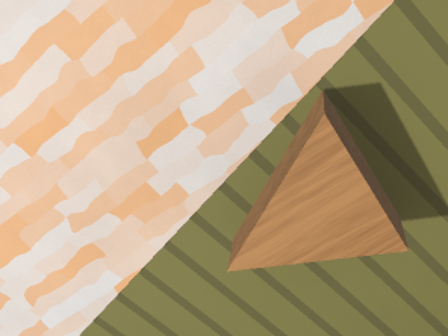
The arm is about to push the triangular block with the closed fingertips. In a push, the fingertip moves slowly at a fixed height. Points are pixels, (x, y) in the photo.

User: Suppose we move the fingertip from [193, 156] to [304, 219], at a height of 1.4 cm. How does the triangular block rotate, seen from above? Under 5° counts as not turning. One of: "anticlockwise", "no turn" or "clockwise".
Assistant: anticlockwise
